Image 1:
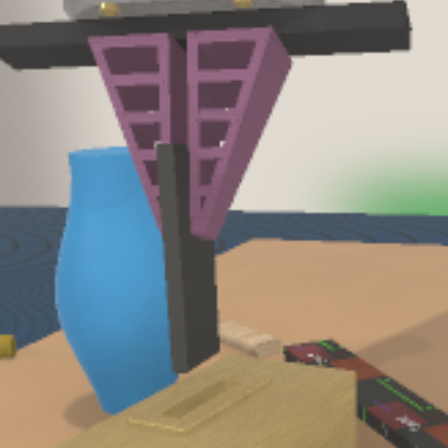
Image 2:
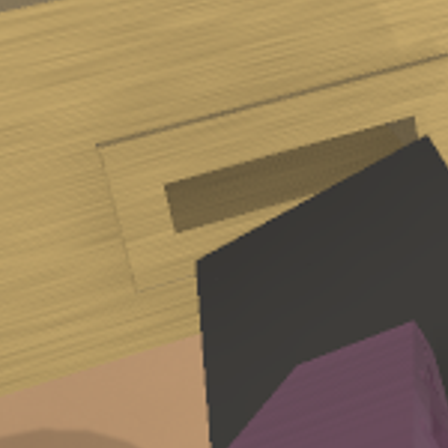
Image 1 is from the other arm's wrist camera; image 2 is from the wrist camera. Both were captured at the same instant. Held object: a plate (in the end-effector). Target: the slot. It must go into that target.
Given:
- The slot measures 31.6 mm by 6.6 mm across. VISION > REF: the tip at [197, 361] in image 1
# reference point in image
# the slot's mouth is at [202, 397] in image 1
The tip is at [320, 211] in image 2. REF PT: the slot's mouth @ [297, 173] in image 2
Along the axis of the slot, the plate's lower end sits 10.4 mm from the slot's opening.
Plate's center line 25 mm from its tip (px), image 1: [191, 268]
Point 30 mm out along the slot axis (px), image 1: [193, 290]
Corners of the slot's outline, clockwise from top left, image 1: [159, 414], [223, 379], [242, 382], [178, 418]
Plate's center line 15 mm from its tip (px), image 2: [343, 281]
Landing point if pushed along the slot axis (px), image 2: [299, 178]
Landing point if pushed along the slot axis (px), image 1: [200, 397]
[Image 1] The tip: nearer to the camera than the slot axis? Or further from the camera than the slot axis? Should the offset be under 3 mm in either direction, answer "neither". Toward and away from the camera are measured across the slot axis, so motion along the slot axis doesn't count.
neither
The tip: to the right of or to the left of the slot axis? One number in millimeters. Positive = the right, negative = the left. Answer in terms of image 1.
-0.5
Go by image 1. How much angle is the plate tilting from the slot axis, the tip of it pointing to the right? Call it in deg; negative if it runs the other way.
-1
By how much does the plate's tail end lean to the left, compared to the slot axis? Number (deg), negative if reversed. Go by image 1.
-1
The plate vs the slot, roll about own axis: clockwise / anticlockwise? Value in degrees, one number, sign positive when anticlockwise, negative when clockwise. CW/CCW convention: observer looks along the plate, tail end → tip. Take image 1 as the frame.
+17
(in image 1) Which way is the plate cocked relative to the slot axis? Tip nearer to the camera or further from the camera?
Nearer
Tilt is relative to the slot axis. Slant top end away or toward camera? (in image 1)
toward
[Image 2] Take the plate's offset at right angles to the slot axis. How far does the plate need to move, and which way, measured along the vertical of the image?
0.6 mm toward the top
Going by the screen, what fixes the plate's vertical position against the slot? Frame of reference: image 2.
Bring it higher
